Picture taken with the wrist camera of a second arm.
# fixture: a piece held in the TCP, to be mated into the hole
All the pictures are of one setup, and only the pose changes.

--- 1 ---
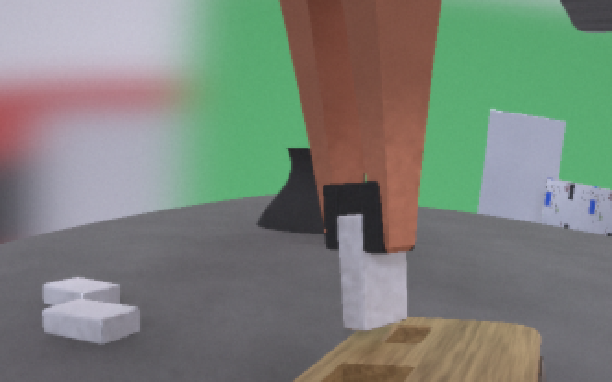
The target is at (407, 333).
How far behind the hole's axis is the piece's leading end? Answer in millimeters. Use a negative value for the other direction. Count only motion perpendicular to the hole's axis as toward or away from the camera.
-2.8
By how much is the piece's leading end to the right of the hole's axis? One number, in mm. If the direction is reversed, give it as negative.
-7.1
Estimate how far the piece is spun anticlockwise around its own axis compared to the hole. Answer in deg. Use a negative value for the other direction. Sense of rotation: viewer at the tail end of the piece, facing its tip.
-23.7
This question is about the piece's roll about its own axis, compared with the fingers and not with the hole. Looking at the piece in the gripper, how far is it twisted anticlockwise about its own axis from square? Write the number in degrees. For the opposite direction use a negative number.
+15.8
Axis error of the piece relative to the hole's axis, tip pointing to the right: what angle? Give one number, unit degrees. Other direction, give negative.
+1.6
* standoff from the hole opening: 3.1 mm

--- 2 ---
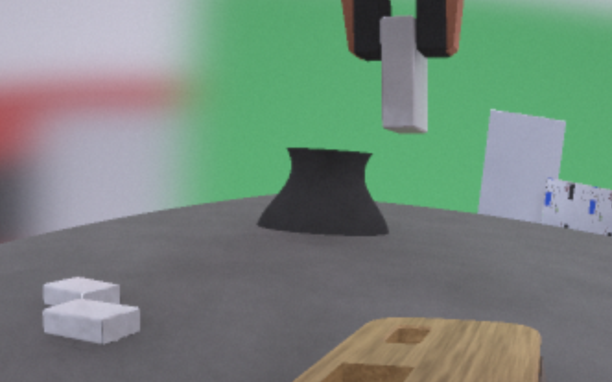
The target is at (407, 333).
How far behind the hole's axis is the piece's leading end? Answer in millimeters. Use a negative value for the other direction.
0.0
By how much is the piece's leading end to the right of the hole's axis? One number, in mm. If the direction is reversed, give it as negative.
0.0
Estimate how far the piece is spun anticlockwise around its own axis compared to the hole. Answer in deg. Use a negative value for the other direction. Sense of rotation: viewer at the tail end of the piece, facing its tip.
0.0
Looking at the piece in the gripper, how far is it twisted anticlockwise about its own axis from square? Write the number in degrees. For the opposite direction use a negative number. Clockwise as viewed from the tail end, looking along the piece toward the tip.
0.0
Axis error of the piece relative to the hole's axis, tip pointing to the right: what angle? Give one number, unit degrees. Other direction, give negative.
0.0
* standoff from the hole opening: 47.5 mm

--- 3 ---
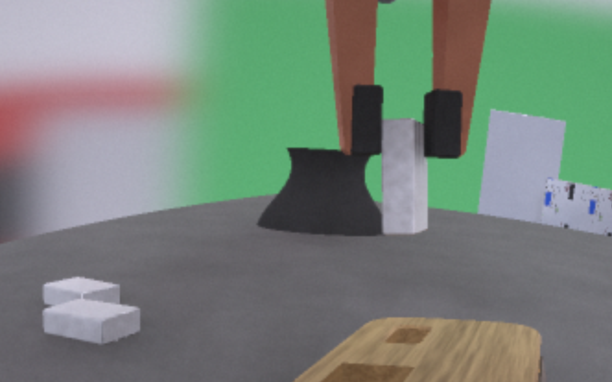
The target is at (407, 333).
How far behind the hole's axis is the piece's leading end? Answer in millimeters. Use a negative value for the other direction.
-0.5
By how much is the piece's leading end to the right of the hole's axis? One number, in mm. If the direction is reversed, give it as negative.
-0.1
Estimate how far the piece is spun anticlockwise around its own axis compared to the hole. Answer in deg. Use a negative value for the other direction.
0.0
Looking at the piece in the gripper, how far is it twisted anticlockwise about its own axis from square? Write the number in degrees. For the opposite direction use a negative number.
-26.5
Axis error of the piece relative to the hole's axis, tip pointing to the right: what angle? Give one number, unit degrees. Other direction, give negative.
+0.5
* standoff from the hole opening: 24.1 mm

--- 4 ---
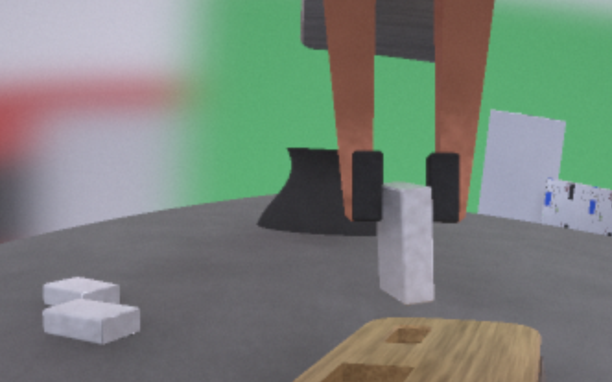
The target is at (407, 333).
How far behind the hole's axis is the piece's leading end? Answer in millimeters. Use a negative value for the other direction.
-1.8
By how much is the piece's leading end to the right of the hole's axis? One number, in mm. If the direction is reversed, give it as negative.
-0.3
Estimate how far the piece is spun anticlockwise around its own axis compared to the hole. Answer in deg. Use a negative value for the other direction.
+36.6
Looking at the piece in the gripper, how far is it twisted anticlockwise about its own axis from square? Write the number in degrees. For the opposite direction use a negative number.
+19.6
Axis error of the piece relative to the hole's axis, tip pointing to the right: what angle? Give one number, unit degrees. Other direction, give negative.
+1.6
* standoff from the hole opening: 9.7 mm

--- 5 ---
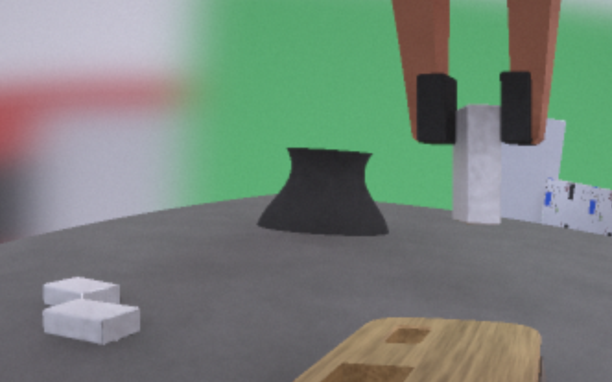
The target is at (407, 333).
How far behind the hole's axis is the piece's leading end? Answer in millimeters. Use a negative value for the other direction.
-4.4
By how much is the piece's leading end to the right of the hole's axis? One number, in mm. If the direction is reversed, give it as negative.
+15.2
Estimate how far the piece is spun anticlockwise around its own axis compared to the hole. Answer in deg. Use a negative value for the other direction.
+20.7
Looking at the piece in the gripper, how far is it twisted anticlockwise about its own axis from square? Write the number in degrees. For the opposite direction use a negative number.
+29.8
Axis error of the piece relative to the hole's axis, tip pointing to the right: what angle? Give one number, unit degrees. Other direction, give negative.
+0.1
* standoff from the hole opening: 26.9 mm

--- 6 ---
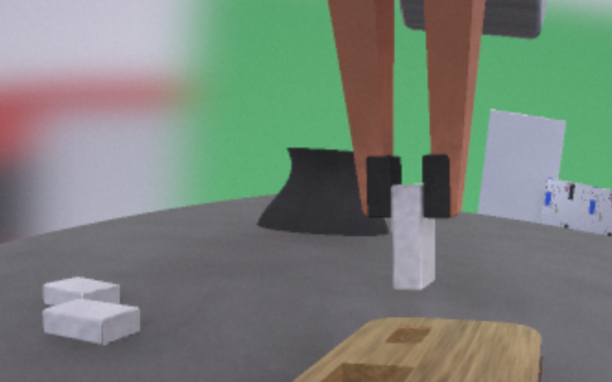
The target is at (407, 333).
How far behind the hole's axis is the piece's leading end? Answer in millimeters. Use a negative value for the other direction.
+13.1
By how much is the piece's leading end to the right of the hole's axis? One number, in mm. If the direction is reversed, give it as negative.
+1.9
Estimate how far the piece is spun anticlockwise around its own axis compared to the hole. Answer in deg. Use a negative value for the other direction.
-2.4
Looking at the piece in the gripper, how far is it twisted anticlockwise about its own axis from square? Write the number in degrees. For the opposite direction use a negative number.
0.0
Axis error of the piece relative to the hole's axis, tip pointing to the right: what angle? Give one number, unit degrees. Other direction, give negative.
+0.6
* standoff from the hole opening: 9.7 mm

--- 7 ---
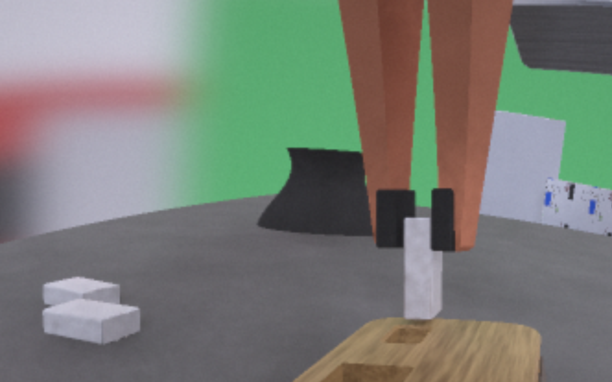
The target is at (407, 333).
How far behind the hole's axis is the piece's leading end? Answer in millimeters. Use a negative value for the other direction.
+16.1
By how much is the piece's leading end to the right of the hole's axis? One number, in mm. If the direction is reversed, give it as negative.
+3.9
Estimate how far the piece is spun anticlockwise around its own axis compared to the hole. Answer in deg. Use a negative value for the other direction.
+0.1
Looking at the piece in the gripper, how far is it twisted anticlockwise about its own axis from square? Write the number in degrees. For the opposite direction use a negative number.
+24.3
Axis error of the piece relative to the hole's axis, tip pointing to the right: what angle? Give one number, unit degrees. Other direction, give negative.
-0.8
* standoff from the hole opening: 1.1 mm

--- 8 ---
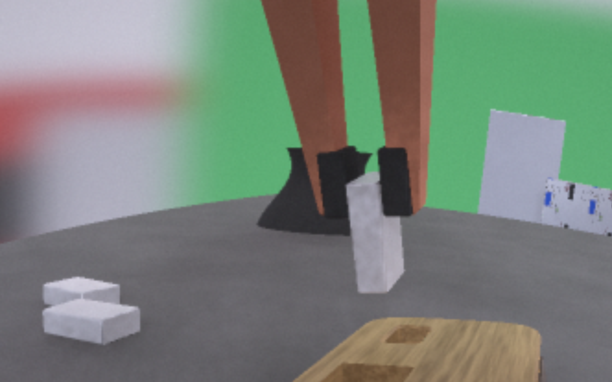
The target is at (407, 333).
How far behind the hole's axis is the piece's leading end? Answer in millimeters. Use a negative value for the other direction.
+3.5
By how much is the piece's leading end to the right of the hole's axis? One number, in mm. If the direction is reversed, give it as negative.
-5.8
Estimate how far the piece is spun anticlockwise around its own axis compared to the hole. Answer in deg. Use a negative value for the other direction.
-2.3
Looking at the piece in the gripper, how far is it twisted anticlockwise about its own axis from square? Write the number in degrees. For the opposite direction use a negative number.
0.0
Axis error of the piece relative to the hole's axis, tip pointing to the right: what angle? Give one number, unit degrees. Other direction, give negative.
+4.3
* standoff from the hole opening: 11.9 mm
